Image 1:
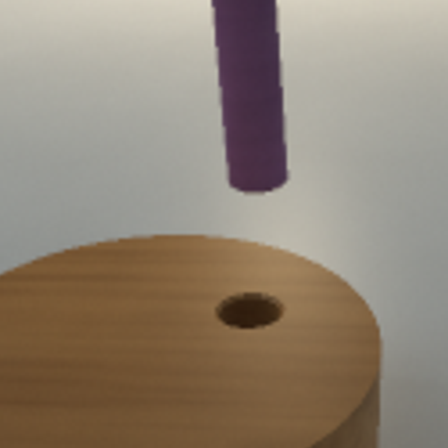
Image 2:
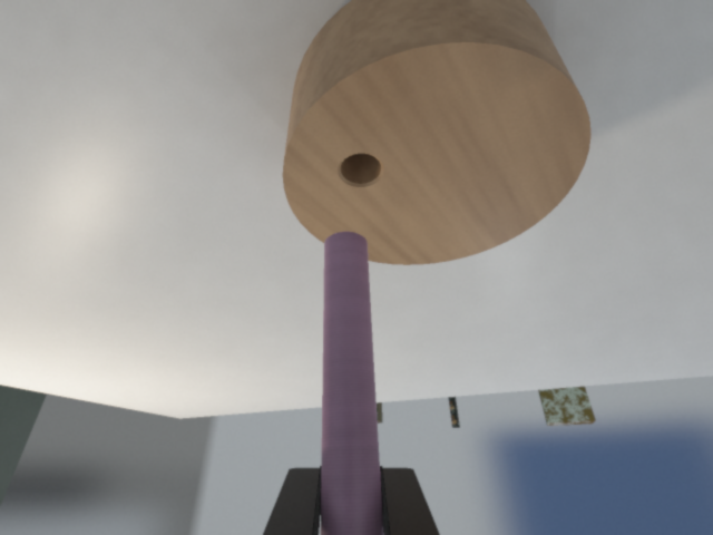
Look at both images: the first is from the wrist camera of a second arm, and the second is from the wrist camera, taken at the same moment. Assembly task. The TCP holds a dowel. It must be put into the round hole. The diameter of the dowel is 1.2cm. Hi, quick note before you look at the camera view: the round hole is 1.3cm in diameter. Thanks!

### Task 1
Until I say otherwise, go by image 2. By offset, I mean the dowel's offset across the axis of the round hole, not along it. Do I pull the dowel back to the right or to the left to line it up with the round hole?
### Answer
right
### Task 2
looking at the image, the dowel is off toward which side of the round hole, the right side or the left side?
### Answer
the left side
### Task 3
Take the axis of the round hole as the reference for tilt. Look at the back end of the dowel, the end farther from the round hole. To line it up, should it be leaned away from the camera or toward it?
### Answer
Toward it
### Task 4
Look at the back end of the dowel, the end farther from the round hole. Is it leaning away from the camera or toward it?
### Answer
Away
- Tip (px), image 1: (258, 182)
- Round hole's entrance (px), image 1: (249, 310)
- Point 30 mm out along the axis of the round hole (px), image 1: (243, 176)
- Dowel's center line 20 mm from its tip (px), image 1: (250, 86)
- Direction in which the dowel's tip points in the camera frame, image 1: [0.06, 0.85, 0.53]
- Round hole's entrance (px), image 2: (360, 171)
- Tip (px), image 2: (345, 242)
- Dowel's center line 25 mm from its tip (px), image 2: (347, 327)
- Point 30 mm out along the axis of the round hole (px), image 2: (362, 250)
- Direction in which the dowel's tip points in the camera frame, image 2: [-0.03, -0.87, 0.49]
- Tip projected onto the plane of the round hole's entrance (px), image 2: (346, 171)
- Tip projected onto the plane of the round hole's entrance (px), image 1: (263, 301)
